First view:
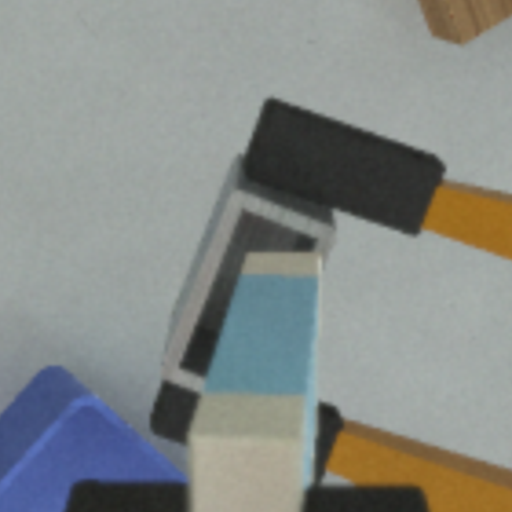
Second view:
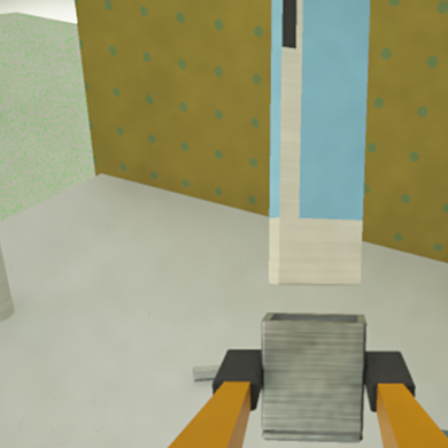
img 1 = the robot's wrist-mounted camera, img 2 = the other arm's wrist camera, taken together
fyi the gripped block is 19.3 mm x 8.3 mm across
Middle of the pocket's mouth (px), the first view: x=247, y=304
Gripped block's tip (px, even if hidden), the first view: x=282, y=335
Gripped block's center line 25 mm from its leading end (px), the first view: x=273, y=388
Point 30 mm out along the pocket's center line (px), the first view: x=245, y=369
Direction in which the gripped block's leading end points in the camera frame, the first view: [0.09, -0.28, 0.96]
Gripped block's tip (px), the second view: x=314, y=284
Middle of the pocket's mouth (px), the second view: x=314, y=317
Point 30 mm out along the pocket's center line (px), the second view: x=316, y=188
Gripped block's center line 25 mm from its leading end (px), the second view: x=316, y=171
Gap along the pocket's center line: 0.0085 m
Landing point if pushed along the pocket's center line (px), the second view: x=313, y=320
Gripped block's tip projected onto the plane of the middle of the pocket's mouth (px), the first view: x=281, y=318

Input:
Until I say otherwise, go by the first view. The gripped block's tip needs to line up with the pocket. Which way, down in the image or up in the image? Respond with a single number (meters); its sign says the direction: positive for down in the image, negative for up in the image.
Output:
-0.0017

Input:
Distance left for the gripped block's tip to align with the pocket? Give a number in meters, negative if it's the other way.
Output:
0.0041

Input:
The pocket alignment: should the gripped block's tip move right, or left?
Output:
Left

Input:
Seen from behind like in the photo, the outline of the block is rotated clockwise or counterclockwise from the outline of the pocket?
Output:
counterclockwise

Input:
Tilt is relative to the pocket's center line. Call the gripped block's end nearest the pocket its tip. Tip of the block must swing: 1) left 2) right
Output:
1

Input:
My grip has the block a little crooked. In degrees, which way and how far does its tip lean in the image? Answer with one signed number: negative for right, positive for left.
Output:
-3°

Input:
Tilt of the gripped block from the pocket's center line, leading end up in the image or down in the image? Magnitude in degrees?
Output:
1° down

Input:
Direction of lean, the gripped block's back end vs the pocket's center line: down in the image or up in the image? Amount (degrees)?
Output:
1° up
